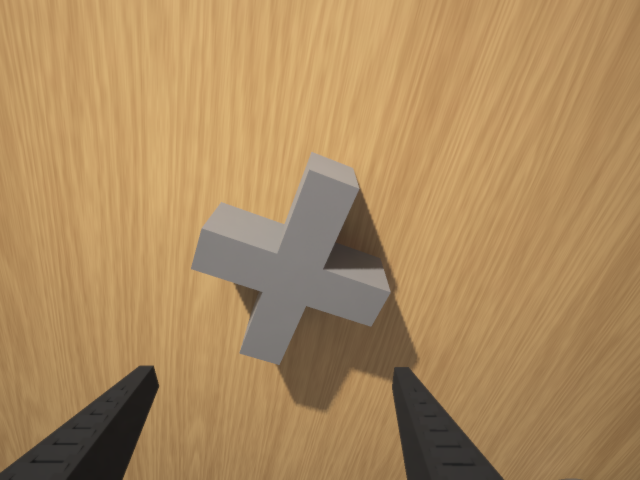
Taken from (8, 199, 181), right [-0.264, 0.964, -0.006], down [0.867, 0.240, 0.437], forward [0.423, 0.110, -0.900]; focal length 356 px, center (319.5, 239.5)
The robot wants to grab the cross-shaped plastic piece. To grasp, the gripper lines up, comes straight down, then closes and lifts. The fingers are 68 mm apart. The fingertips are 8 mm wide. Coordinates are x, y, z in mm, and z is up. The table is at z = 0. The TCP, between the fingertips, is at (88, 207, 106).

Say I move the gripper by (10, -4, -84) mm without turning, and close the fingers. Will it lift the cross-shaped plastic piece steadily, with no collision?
No

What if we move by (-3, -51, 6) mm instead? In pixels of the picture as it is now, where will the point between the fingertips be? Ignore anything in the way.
(77, 346)

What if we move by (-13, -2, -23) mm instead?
(285, 294)

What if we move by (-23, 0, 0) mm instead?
(292, 315)

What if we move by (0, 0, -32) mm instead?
(285, 308)

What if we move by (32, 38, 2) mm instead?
(366, 471)

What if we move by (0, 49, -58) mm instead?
(396, 297)

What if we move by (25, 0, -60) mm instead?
(278, 313)
